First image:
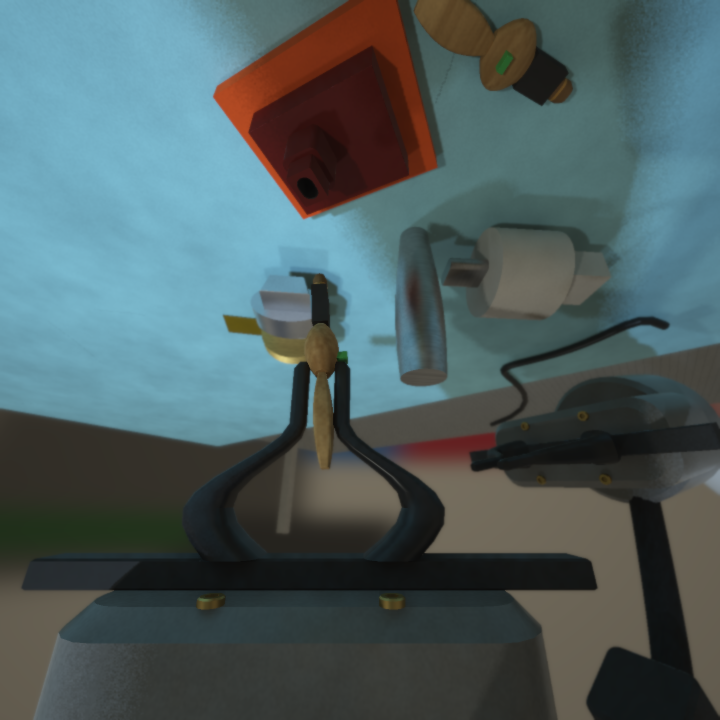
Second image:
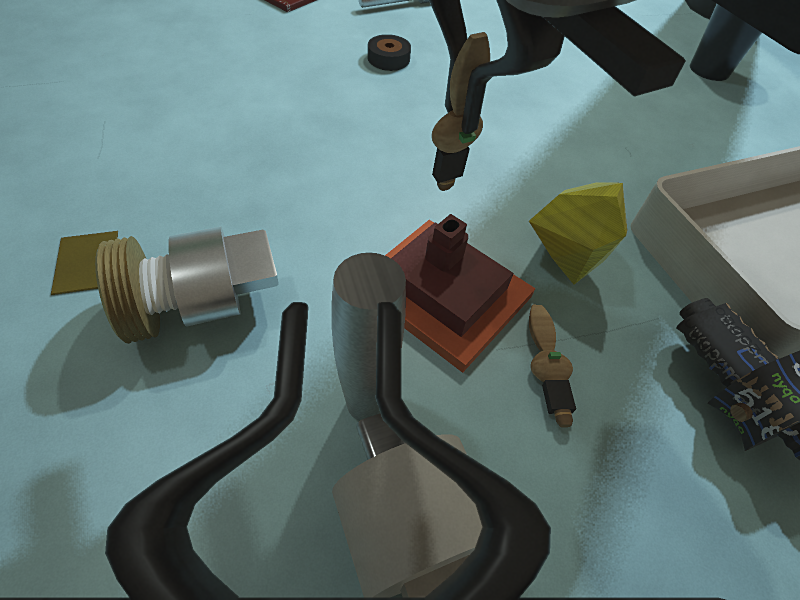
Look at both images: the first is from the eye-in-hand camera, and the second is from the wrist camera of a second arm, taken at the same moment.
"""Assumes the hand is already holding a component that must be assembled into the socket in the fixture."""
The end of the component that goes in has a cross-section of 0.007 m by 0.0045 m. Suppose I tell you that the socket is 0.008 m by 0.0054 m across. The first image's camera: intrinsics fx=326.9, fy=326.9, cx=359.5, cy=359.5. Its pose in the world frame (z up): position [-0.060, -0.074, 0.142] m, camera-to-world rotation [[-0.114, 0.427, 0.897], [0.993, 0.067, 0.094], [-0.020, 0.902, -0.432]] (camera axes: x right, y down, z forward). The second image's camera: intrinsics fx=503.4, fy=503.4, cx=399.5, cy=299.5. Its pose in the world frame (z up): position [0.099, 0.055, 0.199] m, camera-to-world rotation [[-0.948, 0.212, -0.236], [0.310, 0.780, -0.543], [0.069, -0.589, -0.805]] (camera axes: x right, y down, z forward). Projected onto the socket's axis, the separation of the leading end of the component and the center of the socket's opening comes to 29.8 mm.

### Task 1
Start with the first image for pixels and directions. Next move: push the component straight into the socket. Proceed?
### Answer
No. Swing the component's rear end 5° left, pivoting on its leading end. Twist it 24° counterclockwise, as seen from its rear end. Move the component 7.4 mm left and 9.3 mm to the near side. Then push it straight in.
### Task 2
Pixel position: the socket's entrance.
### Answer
(307, 188)
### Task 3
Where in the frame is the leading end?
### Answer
(320, 277)
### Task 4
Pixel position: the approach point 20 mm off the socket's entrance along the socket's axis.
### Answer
(302, 231)
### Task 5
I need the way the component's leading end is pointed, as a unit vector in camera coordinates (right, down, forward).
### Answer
[-0.07, -0.91, 0.41]
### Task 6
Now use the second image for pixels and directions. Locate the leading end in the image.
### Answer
(444, 187)
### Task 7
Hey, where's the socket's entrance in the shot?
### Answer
(450, 225)
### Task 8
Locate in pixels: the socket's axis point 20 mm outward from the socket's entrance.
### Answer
(458, 191)
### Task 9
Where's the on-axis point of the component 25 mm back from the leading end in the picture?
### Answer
(456, 136)
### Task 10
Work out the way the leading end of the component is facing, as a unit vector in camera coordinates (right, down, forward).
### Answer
[-0.08, 0.51, 0.86]
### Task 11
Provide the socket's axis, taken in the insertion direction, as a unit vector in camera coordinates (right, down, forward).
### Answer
[-0.07, 0.59, 0.81]
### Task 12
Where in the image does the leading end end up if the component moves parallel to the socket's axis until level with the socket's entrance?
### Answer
(435, 240)
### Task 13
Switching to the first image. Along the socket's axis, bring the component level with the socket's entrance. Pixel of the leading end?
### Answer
(326, 214)
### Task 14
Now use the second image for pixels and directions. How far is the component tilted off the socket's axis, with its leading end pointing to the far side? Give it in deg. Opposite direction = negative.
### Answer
5
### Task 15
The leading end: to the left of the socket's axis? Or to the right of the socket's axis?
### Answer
left
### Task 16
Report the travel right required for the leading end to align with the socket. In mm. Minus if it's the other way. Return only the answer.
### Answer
5.6
